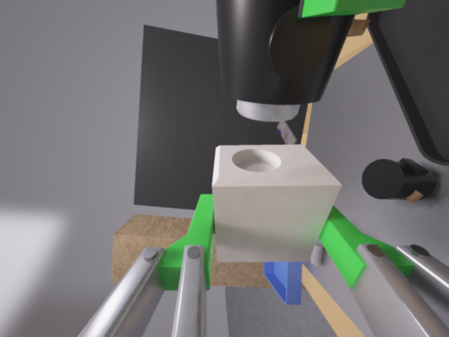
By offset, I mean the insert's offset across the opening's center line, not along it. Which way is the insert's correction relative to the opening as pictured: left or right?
Left
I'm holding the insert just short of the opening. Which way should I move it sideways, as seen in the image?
Left.
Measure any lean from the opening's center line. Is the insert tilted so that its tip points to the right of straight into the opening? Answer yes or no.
no
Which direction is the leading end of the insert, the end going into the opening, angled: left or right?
left
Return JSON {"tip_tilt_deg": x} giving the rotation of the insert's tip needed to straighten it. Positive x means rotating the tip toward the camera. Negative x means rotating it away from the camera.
{"tip_tilt_deg": 4}
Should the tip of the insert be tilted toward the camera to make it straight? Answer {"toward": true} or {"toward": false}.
{"toward": true}
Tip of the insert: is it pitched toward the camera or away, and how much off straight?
Away, 4°
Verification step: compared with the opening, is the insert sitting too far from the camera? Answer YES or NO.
NO
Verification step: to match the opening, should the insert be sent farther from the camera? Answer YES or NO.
YES
